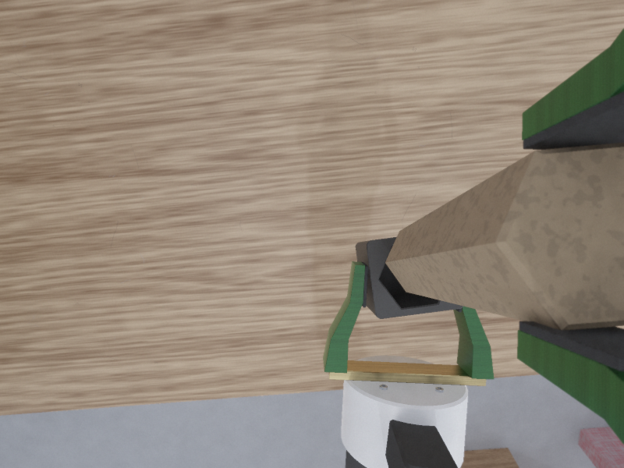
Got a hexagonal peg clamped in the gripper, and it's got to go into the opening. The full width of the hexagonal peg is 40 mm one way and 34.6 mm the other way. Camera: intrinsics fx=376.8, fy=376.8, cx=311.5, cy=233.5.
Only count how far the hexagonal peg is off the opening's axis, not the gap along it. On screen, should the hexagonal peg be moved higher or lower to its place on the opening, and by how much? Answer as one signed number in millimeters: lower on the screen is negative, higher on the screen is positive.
-8.9 mm

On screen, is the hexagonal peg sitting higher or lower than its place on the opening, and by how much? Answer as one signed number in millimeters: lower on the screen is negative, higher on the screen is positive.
+8.9 mm

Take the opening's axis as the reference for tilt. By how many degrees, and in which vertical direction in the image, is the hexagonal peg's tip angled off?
3° down

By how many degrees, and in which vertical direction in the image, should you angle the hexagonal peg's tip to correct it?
3° up

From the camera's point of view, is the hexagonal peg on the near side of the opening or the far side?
The near side.

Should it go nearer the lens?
No

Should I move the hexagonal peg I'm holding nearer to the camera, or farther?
I should move it farther.

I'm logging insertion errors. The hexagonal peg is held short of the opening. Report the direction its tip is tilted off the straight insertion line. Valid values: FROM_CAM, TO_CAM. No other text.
FROM_CAM

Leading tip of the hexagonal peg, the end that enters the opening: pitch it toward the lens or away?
Toward the lens

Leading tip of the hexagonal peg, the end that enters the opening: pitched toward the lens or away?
Away

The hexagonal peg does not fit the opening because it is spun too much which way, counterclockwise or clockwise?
clockwise

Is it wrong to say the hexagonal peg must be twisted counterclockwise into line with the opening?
No
